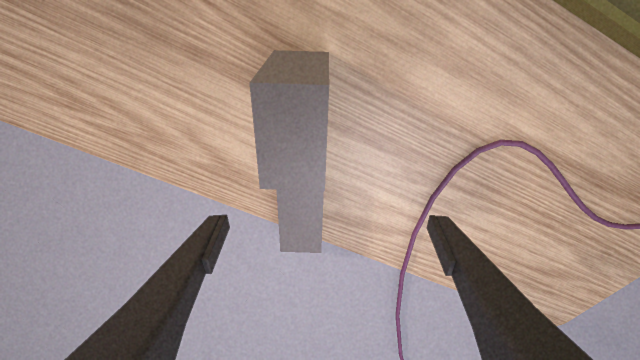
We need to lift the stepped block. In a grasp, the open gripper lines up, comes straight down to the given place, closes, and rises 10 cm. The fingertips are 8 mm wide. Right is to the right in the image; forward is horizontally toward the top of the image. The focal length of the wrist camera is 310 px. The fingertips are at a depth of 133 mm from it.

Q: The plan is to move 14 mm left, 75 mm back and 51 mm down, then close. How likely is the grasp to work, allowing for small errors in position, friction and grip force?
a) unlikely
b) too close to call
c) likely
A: a

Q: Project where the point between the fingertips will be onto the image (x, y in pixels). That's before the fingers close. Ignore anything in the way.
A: (305, 255)
